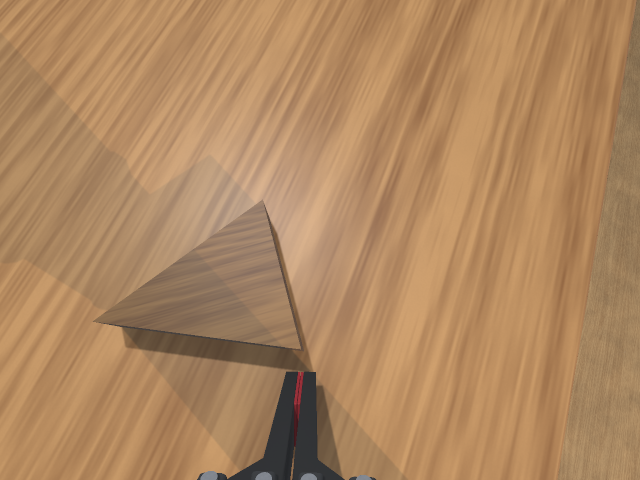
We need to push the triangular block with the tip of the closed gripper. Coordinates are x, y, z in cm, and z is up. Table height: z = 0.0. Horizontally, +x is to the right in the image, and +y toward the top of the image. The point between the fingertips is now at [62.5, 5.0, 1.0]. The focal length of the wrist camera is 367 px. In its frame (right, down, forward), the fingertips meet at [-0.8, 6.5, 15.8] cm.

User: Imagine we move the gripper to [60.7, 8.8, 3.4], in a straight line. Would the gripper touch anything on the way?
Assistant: Yes

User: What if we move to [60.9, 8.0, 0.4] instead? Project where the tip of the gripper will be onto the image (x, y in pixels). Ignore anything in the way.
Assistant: [267, 321]
